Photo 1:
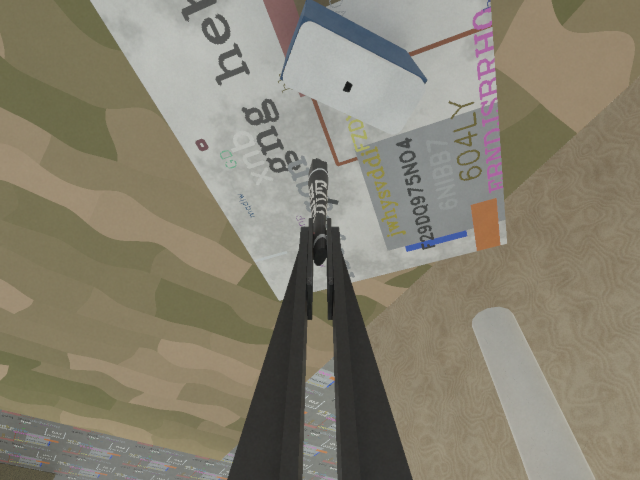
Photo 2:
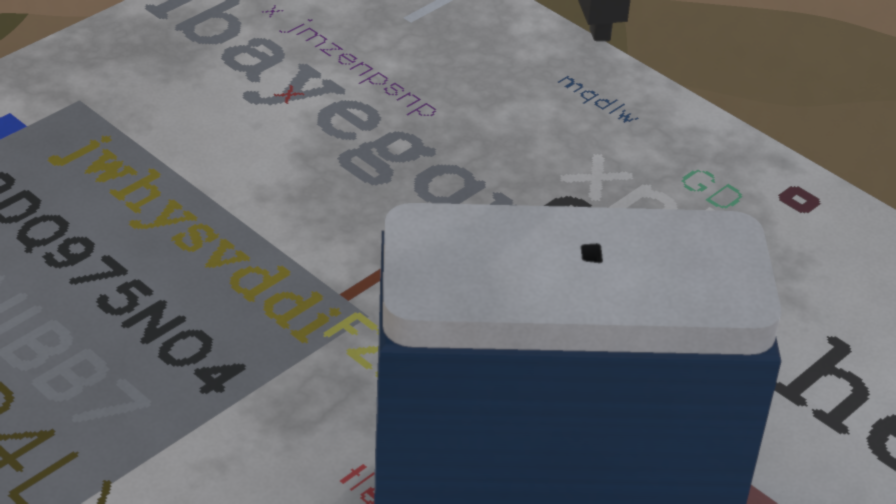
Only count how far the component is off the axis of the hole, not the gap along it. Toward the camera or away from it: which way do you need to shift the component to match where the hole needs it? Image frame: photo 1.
Toward

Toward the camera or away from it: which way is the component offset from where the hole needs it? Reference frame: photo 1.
Away

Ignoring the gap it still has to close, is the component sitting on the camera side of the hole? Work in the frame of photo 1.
No

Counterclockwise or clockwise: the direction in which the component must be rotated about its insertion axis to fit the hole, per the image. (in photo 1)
clockwise

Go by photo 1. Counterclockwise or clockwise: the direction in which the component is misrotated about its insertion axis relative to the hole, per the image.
counterclockwise

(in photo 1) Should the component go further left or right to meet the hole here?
right

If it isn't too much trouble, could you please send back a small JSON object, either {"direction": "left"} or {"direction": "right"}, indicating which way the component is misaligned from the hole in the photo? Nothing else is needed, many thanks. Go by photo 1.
{"direction": "left"}
